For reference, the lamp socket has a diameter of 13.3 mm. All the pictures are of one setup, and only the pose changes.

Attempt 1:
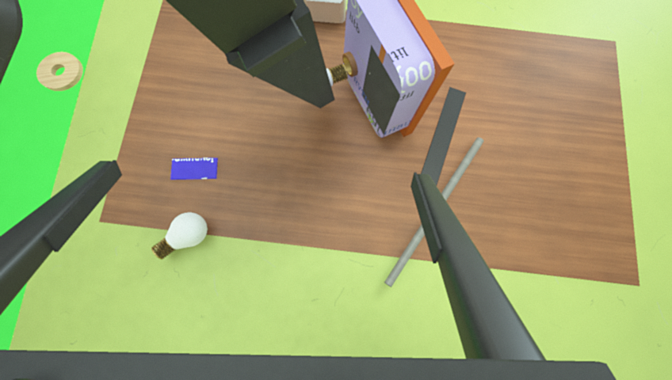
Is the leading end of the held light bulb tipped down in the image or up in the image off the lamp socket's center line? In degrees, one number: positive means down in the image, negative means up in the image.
2
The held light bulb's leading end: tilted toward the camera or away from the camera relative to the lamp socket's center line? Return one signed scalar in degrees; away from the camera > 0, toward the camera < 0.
-4
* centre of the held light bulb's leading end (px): x=345, y=71

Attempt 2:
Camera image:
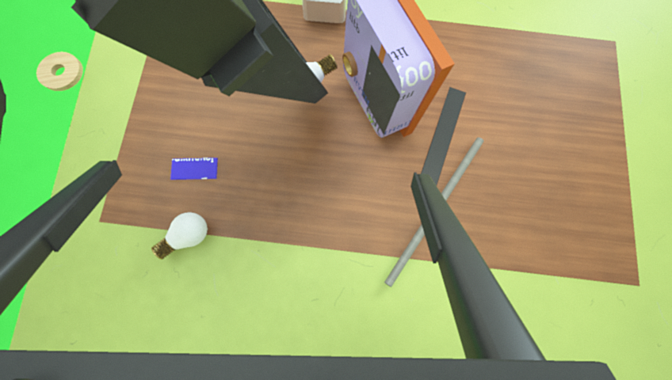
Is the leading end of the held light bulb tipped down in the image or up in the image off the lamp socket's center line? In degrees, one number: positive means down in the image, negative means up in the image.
-9
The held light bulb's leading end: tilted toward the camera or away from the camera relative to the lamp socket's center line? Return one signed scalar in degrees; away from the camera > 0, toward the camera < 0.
-2
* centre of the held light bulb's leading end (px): x=333, y=61

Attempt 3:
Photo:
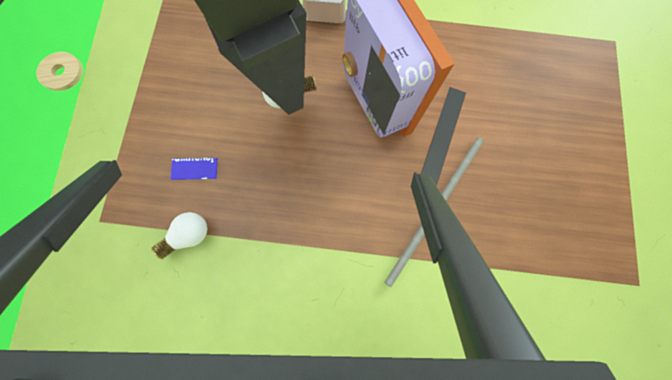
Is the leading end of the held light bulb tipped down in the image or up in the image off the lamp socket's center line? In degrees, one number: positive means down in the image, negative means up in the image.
9
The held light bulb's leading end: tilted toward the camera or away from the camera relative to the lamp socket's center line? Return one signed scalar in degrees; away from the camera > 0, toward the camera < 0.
-4
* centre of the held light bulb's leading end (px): x=314, y=82

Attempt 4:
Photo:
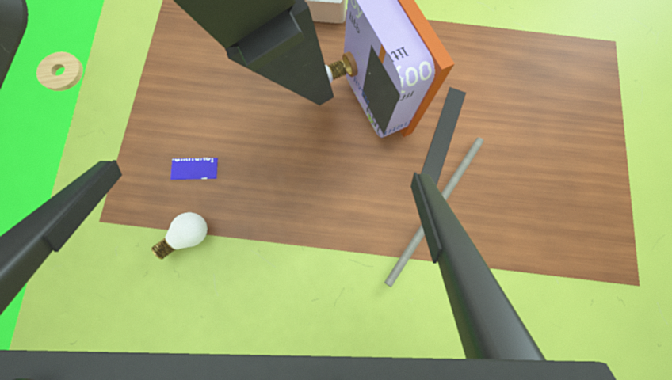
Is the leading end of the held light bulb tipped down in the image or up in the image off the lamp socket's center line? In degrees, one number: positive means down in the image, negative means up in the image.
0
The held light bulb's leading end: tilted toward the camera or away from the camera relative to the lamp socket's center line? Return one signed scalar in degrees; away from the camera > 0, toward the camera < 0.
0
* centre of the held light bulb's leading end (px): x=343, y=67

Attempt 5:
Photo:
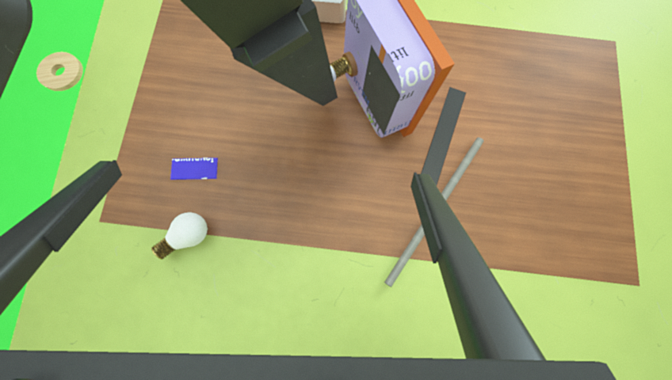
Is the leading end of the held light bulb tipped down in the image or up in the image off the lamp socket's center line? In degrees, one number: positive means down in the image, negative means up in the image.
-5
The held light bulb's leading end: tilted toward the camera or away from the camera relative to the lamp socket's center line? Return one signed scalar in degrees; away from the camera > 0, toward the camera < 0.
3
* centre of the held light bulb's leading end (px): x=345, y=64
